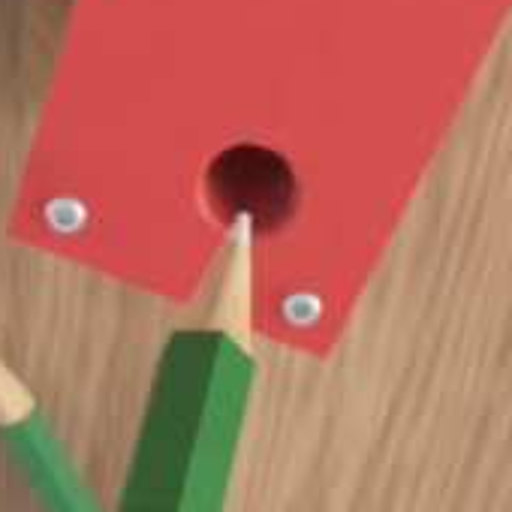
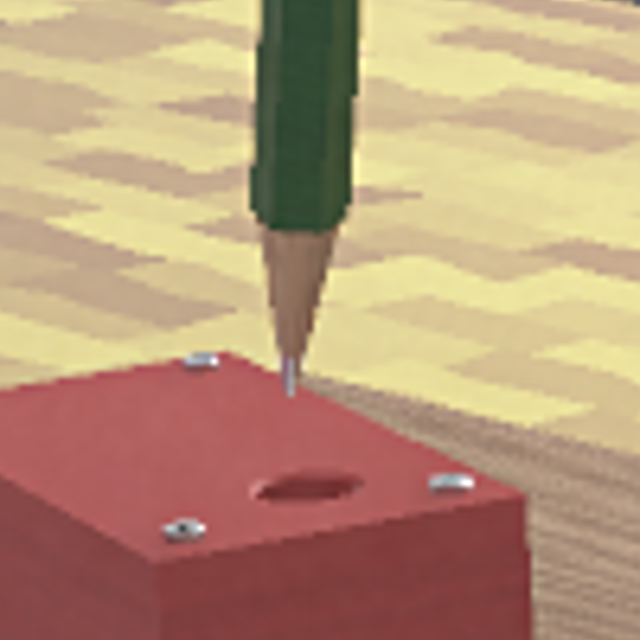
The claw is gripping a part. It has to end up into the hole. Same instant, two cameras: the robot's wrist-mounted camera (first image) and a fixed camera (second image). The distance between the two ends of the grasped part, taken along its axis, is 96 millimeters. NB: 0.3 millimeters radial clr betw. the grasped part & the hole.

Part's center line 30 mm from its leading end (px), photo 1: (185, 445)
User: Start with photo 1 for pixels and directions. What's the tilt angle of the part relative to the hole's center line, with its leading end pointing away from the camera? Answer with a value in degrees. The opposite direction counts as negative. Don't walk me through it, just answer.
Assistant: -15
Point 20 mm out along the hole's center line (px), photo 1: (234, 288)
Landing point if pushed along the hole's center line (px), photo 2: (294, 483)
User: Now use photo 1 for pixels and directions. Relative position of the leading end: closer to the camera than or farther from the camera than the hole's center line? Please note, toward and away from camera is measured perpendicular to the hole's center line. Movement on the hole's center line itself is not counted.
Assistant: Closer
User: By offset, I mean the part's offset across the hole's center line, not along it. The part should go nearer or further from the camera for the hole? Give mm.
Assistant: Further, 1.7 mm.
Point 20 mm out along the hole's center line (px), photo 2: (294, 285)
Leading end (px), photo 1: (243, 216)
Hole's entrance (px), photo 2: (307, 486)
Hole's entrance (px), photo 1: (248, 192)
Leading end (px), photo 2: (289, 395)
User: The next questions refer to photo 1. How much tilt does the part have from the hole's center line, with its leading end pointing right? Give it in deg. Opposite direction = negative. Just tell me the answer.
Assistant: 4
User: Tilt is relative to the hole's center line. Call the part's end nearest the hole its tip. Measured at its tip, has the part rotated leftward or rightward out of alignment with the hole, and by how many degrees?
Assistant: Rightward, 4°
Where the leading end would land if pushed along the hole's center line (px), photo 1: (249, 176)
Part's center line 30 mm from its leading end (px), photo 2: (304, 118)
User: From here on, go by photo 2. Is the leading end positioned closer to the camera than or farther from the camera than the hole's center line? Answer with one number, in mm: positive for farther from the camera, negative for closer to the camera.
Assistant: 1.2
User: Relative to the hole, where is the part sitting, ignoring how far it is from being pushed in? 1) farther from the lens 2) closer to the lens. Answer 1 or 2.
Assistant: 1
